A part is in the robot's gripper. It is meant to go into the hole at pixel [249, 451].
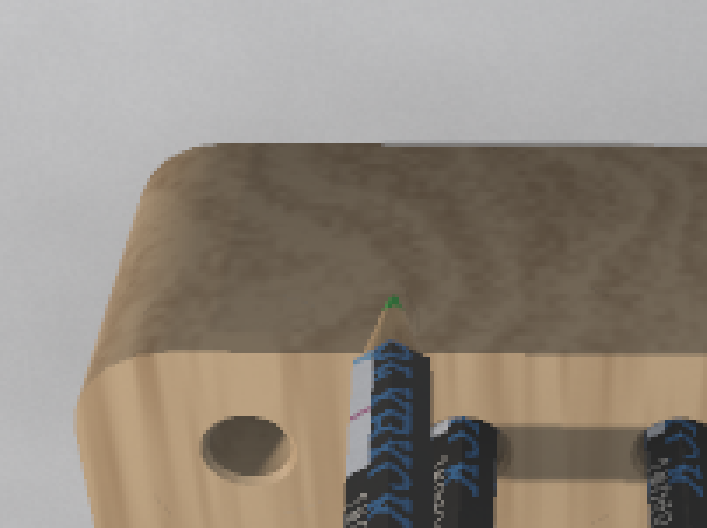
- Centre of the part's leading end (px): (394, 299)
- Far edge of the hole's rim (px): (245, 480)
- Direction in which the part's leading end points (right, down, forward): [-0.07, -0.40, 0.91]
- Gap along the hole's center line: 2 mm
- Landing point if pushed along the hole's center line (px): (395, 286)
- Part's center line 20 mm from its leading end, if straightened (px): (380, 431)
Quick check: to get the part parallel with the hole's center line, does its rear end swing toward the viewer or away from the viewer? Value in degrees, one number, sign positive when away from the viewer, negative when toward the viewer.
14
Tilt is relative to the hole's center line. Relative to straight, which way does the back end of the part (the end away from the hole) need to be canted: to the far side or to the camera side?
Far side
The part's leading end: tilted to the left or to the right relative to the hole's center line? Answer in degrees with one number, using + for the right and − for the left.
-1
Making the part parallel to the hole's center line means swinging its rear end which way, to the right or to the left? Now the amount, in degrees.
1° left
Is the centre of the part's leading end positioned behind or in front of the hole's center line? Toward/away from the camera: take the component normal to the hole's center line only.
In front
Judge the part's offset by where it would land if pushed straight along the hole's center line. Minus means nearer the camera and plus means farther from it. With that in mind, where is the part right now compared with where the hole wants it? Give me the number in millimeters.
-27 mm
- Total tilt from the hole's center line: 14°
